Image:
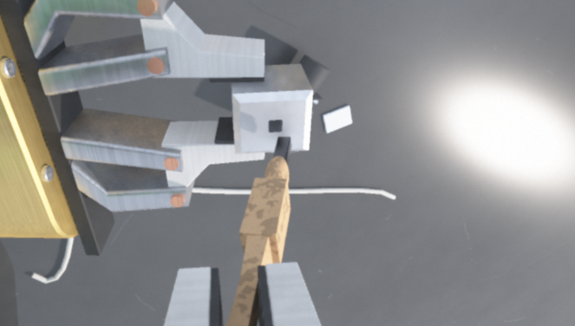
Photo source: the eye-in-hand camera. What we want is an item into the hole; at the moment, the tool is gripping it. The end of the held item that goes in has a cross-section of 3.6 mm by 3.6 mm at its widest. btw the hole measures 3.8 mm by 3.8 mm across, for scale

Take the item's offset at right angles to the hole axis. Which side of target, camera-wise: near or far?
Far.
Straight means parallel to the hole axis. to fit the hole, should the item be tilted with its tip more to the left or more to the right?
left
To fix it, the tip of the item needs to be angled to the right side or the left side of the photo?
It needs to be angled to the left side.
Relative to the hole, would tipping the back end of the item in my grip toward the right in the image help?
Yes
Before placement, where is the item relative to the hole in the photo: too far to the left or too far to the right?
It's too far to the right.
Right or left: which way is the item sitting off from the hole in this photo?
right
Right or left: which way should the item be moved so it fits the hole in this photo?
left
